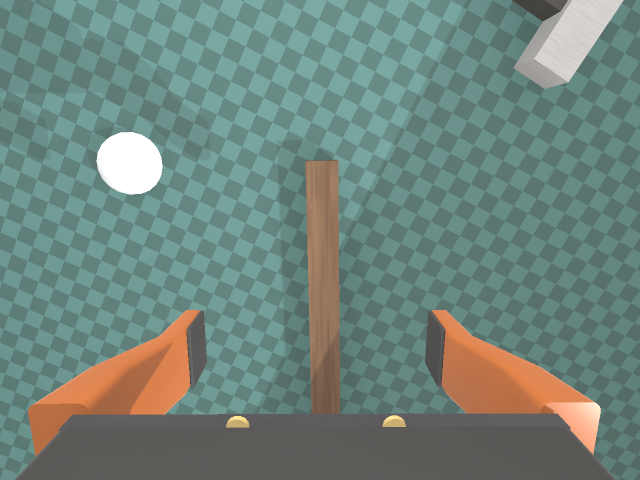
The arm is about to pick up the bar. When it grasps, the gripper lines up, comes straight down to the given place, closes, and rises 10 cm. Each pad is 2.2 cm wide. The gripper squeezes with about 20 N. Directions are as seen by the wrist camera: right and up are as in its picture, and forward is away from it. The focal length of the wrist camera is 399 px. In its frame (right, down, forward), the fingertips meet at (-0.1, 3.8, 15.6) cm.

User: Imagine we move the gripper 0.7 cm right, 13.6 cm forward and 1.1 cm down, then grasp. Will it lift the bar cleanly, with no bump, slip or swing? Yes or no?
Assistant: Yes

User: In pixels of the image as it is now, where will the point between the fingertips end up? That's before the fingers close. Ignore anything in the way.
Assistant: (327, 306)

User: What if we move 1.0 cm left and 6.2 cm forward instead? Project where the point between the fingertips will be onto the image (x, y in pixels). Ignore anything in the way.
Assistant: (299, 309)

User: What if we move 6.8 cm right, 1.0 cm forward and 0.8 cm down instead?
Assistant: (480, 349)
